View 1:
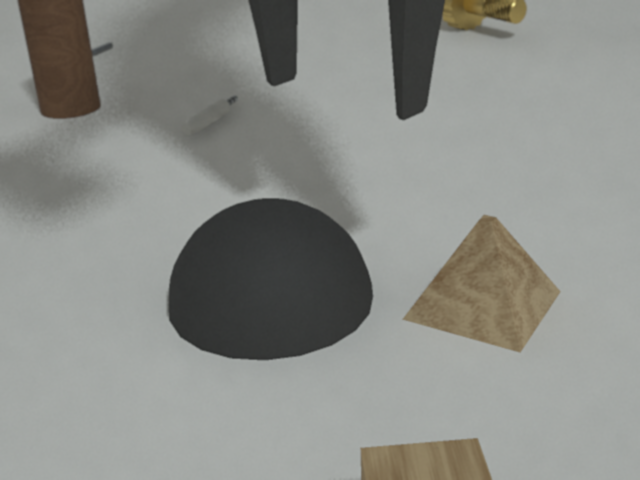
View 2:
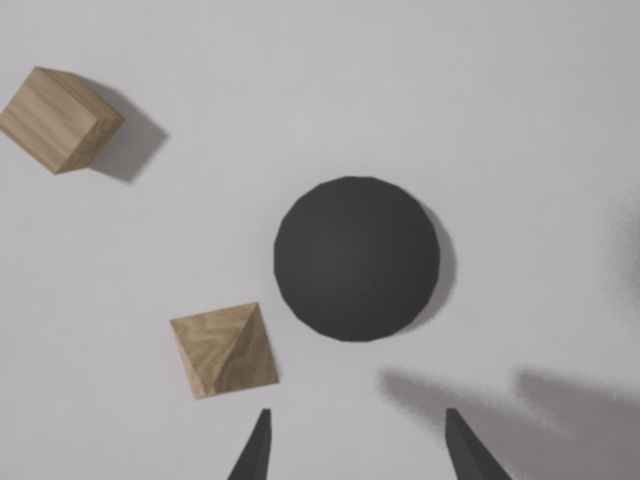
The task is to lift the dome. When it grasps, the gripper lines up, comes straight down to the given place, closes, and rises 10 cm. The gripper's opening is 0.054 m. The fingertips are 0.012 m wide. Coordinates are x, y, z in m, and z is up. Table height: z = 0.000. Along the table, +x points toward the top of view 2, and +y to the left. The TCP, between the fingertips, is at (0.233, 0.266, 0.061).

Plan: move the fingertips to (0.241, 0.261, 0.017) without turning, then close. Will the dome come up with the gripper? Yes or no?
No

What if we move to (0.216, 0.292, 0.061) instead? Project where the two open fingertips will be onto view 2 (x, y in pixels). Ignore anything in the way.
(192, 469) and (362, 469)

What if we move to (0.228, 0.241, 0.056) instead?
(350, 429) and (519, 429)

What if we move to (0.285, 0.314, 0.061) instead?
(102, 260) and (290, 259)
